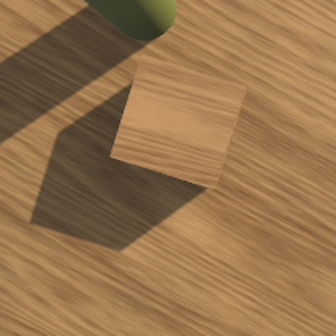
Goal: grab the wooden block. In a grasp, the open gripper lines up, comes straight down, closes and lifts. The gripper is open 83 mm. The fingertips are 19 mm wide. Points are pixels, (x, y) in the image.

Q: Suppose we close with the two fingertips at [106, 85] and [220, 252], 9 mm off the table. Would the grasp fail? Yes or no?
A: Yes
